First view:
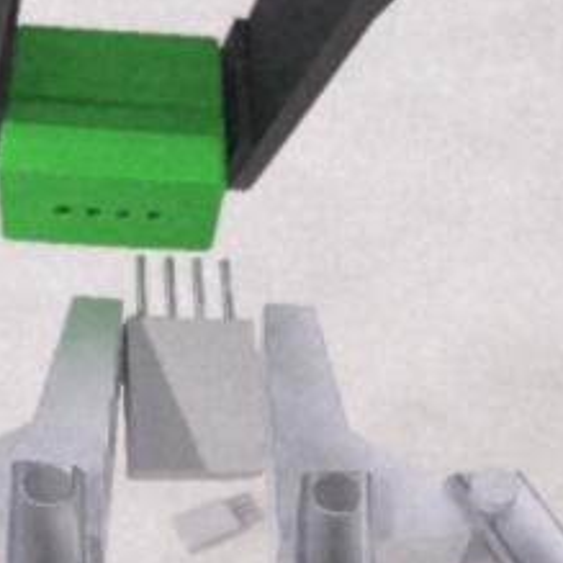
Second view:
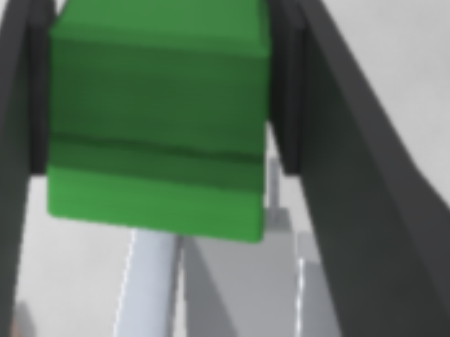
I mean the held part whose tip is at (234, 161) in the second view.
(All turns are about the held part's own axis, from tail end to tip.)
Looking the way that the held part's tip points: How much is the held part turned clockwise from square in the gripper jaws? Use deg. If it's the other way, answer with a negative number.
+11
